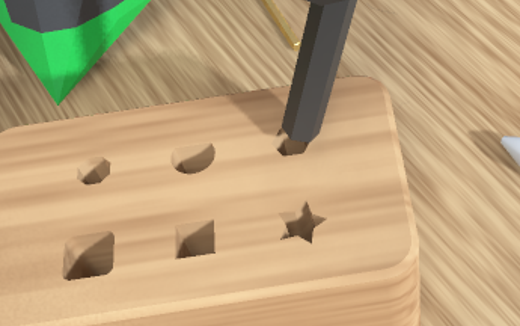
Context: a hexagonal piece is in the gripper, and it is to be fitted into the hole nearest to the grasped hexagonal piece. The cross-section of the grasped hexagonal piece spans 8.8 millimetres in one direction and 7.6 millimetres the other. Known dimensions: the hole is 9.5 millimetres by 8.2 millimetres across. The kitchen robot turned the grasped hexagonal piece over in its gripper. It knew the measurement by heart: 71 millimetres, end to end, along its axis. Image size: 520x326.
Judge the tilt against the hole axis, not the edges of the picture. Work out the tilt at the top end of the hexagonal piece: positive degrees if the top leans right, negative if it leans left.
+21°
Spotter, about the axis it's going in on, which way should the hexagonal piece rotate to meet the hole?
Counterclockwise
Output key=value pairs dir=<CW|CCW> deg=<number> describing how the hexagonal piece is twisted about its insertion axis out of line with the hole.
dir=CW deg=6
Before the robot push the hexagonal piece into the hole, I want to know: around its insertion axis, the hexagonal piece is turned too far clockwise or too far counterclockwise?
Too far clockwise
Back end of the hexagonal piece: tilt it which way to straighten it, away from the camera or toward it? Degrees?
Toward the camera, 7°
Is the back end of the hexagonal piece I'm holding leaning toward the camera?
No.
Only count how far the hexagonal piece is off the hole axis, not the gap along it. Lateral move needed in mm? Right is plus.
-2.4 mm
